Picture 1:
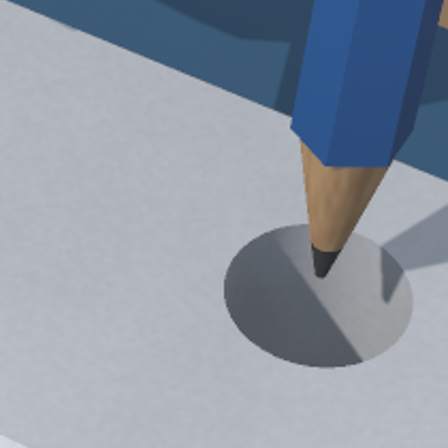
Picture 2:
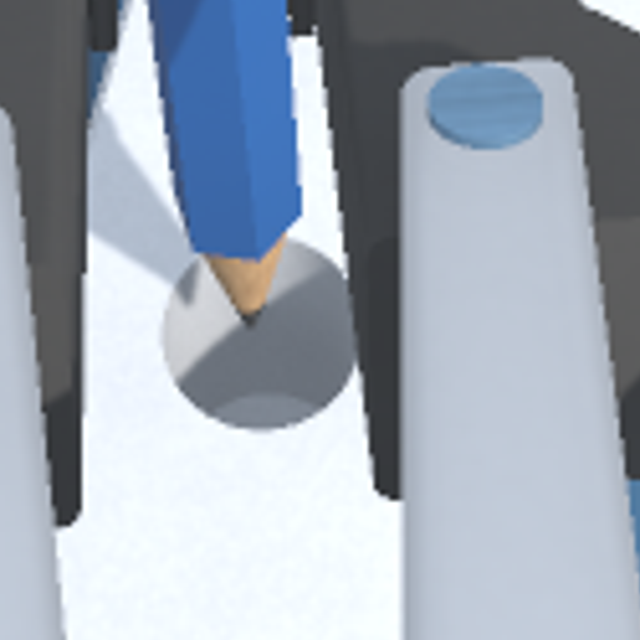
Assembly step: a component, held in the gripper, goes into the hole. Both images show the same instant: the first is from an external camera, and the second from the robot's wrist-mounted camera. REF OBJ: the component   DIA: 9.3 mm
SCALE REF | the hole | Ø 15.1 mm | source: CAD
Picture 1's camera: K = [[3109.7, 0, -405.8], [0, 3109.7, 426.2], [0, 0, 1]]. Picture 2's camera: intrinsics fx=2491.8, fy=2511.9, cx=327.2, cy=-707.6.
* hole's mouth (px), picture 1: (318, 294)
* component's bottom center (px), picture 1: (320, 274)
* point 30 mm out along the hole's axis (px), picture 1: (371, 33)
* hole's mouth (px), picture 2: (262, 329)
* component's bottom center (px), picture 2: (251, 321)
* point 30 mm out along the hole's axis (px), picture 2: (255, 107)
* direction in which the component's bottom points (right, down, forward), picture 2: [0.04, 0.76, 0.65]
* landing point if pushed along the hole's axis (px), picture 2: (251, 332)
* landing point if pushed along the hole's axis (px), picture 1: (318, 286)
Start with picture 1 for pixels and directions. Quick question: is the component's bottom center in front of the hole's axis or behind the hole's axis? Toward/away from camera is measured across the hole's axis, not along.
behind
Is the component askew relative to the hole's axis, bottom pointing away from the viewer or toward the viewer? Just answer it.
toward
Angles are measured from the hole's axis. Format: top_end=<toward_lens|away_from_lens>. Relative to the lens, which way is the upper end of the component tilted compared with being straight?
top_end=away_from_lens
